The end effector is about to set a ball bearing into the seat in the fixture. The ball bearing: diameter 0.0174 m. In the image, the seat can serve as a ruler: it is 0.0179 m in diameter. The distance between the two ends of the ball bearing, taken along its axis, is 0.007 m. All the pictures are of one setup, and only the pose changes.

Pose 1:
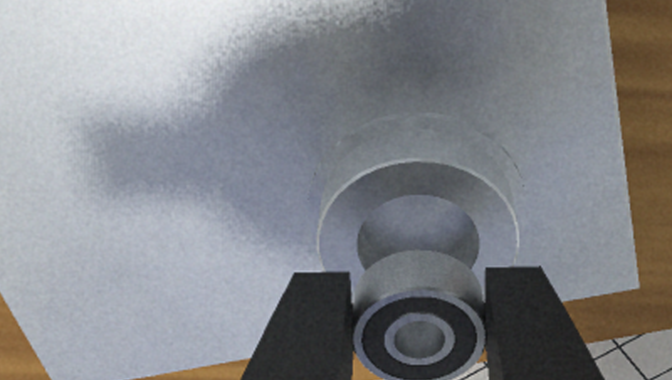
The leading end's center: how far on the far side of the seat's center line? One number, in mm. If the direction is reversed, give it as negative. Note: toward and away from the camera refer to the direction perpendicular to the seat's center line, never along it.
+0.1
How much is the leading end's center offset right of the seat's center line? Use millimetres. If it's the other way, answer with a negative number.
-0.2
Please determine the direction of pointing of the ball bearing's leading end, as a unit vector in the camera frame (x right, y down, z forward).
[-0.03, -0.55, 0.83]
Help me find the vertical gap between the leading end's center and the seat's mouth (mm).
12.1 mm

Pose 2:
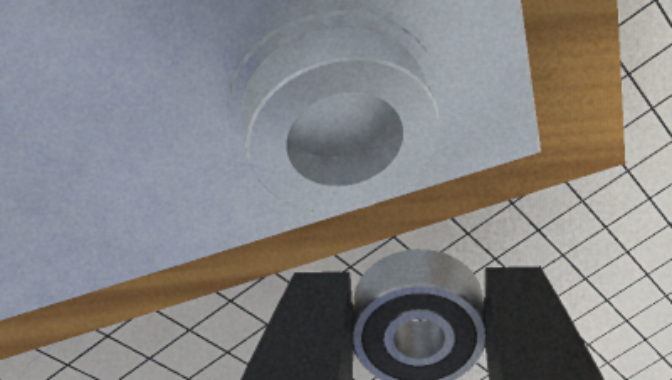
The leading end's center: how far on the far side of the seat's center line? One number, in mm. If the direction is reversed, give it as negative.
+7.4
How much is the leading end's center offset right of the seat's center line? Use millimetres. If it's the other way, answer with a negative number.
+3.2
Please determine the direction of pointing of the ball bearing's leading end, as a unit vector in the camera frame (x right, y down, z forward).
[-0.02, -0.51, 0.86]
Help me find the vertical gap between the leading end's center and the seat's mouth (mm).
27.9 mm

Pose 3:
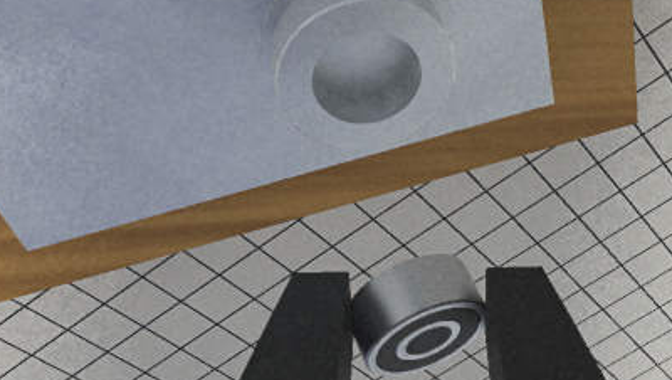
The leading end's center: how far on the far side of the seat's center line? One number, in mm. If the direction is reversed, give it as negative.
+7.2
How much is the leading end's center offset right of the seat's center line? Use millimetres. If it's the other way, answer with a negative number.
-2.0
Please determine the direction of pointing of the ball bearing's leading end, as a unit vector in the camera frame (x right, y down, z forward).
[-0.39, -0.74, 0.55]
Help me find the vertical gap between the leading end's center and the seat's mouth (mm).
39.9 mm

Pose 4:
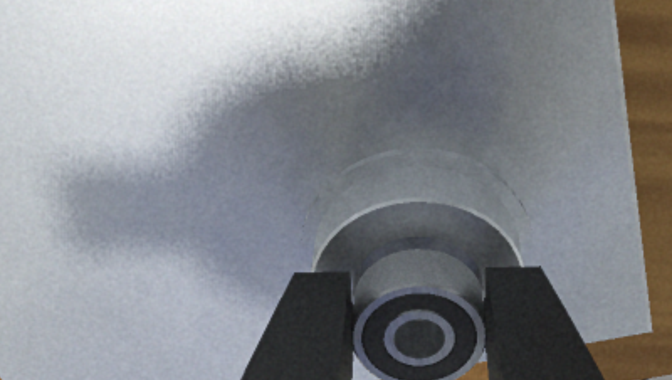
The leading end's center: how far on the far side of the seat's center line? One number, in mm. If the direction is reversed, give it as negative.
0.0
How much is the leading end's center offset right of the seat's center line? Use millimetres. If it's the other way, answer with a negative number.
0.0
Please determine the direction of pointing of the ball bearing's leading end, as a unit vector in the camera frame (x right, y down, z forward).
[-0.02, -0.51, 0.86]
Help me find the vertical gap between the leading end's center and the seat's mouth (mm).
2.5 mm

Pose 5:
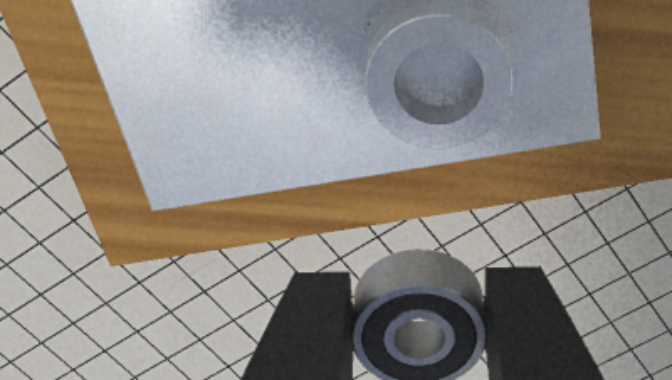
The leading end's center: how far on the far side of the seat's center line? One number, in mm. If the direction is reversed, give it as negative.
-0.8
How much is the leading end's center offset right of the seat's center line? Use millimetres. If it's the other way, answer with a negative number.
-5.2
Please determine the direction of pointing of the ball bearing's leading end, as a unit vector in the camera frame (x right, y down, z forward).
[-0.02, -0.51, 0.86]
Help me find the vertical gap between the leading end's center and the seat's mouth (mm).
68.8 mm

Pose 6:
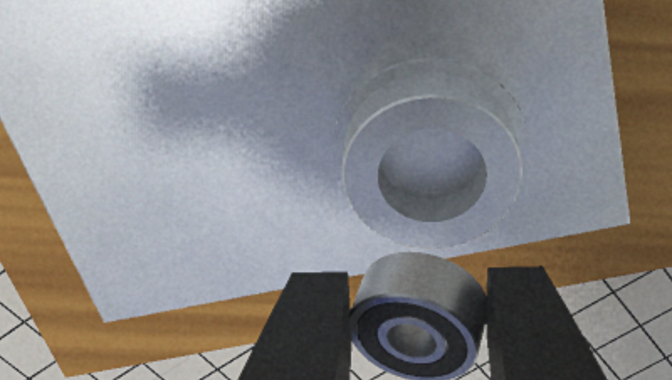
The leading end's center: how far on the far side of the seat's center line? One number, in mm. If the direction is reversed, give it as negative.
-0.1
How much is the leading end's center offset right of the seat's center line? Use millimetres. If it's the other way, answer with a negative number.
-1.9
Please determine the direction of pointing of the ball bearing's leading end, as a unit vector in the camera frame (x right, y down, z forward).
[0.23, -0.64, 0.73]
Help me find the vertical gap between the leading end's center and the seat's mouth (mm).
31.3 mm

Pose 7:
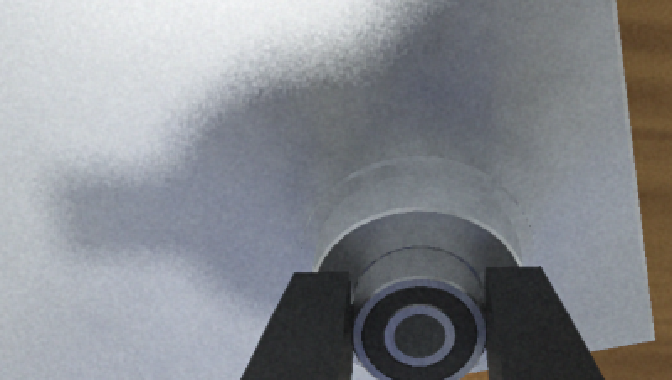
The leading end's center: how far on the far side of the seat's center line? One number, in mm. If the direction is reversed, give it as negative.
-0.2
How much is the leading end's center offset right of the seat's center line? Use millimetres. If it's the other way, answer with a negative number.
-0.2
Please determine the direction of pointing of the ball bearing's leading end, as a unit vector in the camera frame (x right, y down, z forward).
[-0.04, -0.40, 0.92]
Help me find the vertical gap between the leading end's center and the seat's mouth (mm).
1.2 mm

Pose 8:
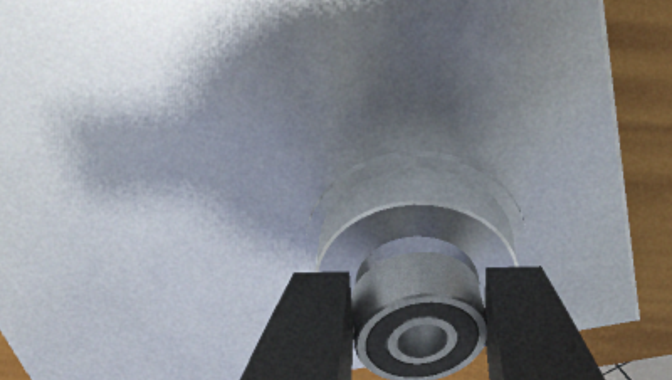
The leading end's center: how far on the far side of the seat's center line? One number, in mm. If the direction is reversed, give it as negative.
-4.6
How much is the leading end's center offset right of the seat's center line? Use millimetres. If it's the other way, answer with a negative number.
-0.3
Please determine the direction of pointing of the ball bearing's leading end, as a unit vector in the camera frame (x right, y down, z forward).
[-0.14, -0.63, 0.76]
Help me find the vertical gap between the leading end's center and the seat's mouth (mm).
7.9 mm
